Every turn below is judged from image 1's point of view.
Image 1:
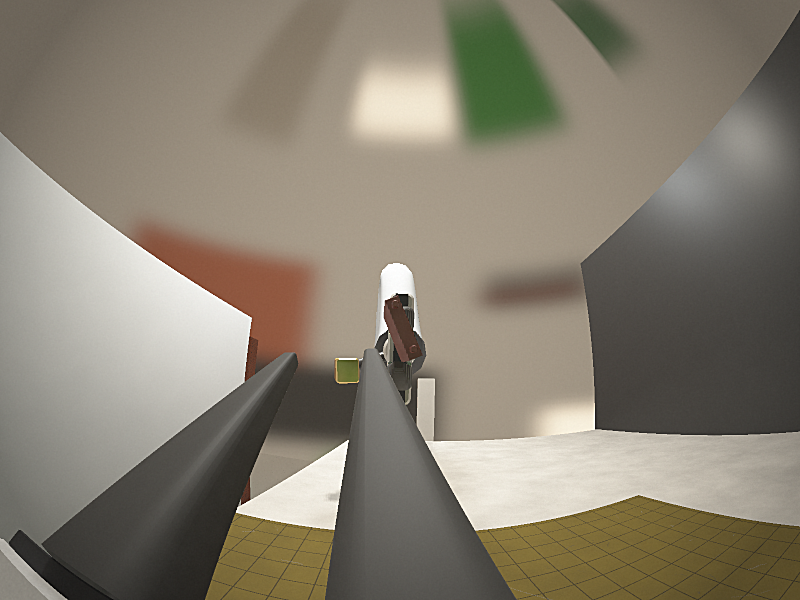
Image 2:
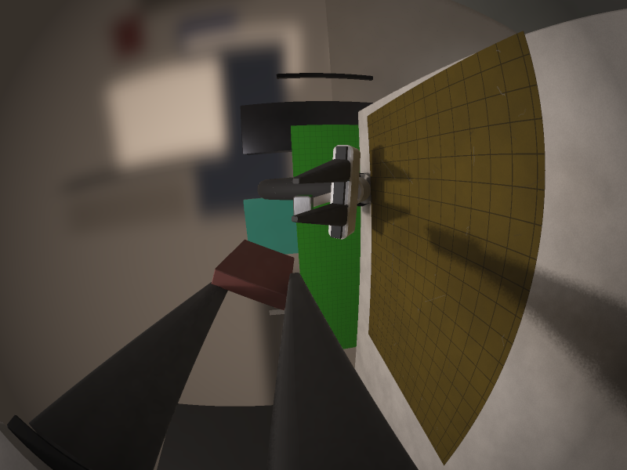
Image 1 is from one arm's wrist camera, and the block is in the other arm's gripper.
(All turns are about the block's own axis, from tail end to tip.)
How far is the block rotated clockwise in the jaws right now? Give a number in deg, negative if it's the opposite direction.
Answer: -24
